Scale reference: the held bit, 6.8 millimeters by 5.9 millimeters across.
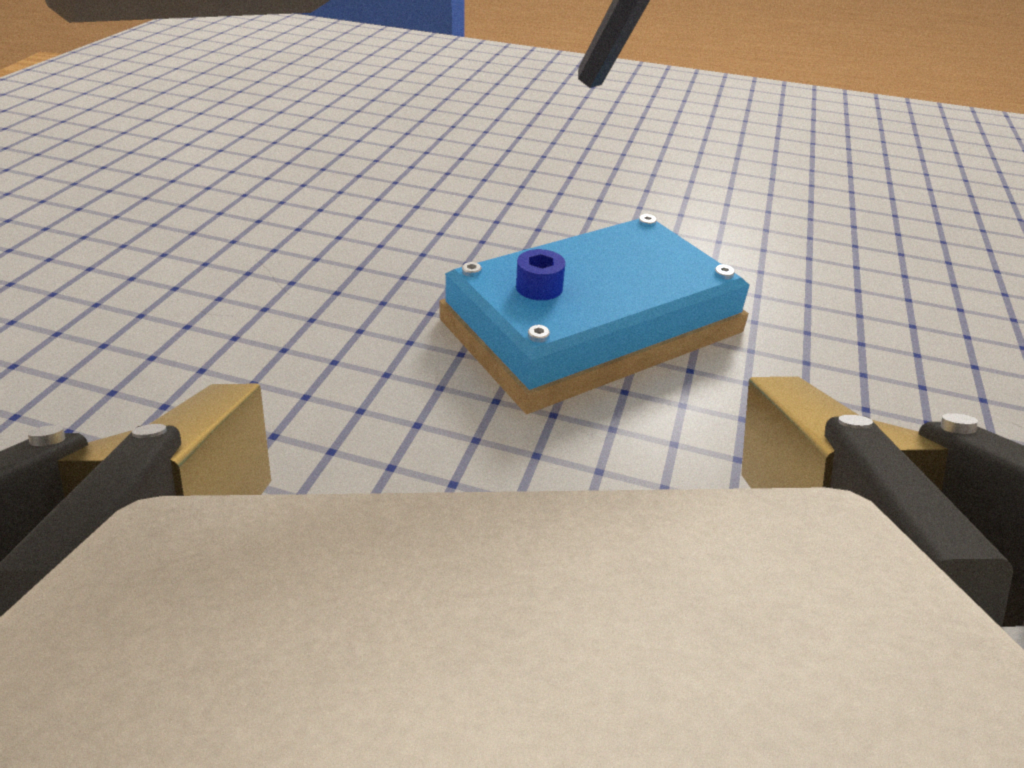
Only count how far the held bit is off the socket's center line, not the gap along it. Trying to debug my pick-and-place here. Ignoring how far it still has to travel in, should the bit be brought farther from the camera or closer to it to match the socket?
Closer
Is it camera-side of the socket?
No.
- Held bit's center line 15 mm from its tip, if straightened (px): [596, 7]
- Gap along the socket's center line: 47 mm
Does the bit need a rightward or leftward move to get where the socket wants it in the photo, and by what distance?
Leftward, 8 mm
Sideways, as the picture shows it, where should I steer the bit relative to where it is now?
Further left
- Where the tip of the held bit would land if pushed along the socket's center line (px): [571, 252]
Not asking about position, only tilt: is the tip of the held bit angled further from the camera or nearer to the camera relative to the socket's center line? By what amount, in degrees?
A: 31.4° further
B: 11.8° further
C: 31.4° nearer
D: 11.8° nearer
A
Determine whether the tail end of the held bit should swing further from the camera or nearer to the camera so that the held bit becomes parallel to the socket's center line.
Further
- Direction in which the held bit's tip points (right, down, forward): [-0.26, 0.29, 0.92]
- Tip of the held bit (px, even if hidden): [589, 77]
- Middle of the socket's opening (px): [541, 261]
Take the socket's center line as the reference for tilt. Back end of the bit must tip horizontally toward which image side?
Left
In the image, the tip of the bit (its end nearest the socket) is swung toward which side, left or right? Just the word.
left
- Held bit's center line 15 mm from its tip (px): [614, 31]
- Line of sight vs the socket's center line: 59.6°
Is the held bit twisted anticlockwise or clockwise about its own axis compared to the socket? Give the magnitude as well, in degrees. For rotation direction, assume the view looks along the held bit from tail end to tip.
0.3° anticlockwise
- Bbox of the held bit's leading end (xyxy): [579, 67, 599, 87]
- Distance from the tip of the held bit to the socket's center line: 10 mm
